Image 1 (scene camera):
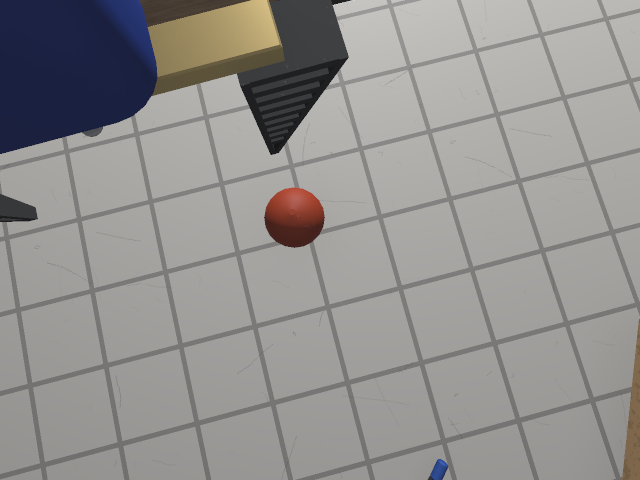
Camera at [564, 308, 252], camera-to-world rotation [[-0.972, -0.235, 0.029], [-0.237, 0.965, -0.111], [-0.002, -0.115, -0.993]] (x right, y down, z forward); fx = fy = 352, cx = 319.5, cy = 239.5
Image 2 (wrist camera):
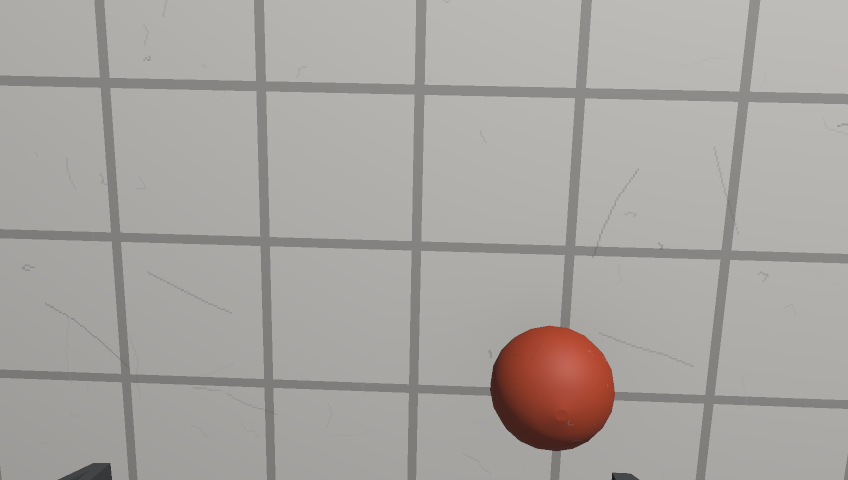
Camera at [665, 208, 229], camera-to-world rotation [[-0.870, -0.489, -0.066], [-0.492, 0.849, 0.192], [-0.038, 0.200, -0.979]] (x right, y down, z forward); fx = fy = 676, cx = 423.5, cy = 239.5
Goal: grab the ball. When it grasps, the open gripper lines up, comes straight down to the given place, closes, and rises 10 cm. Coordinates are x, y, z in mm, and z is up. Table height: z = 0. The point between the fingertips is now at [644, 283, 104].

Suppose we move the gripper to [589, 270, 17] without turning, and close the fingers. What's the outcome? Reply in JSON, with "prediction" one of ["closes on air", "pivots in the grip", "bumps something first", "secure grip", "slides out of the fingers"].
{"prediction": "secure grip"}
